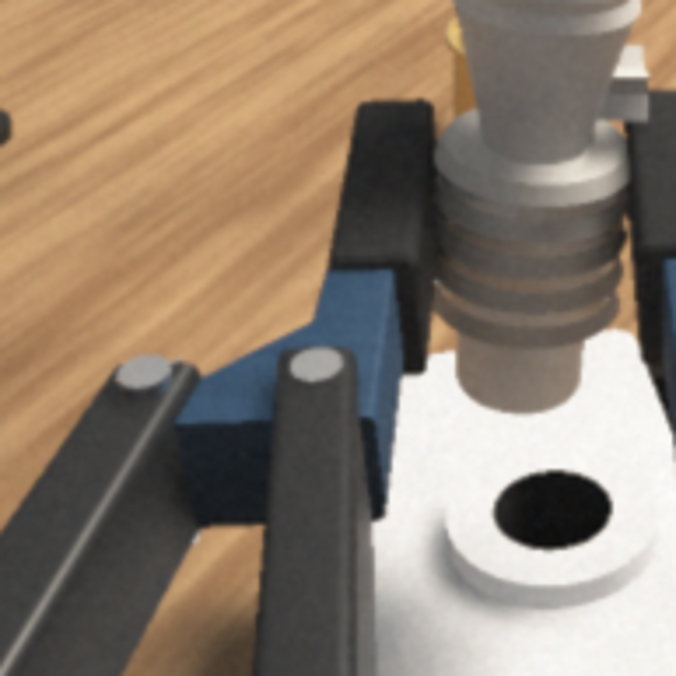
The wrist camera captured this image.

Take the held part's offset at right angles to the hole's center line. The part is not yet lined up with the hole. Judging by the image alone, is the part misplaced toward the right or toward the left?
Toward the left
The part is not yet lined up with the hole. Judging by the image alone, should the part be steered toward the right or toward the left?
Toward the right
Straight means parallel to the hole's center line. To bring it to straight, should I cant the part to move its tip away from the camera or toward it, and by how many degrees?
Tip away from the camera, 2°
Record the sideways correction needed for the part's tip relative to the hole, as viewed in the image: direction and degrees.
Right, 6°
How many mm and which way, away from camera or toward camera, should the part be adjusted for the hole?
5.9 mm away from the camera.
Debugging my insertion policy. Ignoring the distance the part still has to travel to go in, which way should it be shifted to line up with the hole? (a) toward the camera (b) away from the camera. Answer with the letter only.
b
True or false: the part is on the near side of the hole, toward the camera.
True
